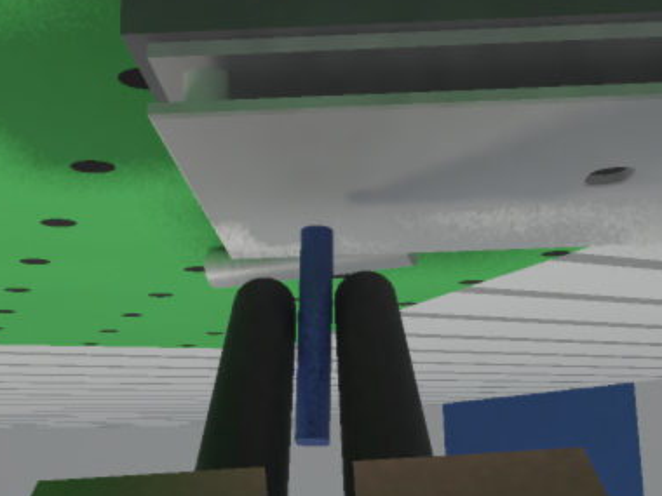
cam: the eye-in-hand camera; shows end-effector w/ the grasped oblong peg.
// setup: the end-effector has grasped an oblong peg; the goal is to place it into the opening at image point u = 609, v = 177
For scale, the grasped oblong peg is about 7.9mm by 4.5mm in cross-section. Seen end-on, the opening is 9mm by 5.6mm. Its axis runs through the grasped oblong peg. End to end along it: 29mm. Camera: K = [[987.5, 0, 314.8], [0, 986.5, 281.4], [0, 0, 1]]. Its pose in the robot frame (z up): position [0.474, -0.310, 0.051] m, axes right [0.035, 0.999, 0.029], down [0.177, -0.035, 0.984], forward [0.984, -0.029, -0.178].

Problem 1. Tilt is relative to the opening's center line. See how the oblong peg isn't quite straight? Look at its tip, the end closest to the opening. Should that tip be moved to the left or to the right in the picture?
Left
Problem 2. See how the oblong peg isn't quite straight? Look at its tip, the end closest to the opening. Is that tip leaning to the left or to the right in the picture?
Right
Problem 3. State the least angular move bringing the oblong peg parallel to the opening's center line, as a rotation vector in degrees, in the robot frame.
[-3, 7, 0]
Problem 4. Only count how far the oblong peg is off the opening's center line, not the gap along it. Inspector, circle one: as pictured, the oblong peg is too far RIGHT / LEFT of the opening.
Left
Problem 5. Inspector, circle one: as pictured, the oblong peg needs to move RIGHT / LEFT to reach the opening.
Right
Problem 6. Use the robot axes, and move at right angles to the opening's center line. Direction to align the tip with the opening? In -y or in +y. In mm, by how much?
+y, 39.1 mm
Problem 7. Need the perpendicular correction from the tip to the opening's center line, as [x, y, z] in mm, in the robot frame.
[-6.0, 39.1, 0.0]
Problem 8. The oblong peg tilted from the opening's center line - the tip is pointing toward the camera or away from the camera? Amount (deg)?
away, 7°
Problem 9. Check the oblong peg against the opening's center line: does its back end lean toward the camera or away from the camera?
toward
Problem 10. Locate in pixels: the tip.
(317, 235)
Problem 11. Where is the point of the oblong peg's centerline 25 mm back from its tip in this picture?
(313, 413)
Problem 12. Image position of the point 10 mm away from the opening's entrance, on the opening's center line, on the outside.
(615, 251)
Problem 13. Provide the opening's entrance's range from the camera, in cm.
13.7 cm
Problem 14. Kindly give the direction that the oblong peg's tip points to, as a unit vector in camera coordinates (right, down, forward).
[0.02, -0.96, 0.29]
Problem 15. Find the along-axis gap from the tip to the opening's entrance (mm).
5.0 mm
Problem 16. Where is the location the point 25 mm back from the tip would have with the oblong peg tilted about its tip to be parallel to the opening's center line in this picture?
(322, 416)
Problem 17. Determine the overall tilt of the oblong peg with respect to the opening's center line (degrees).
7°
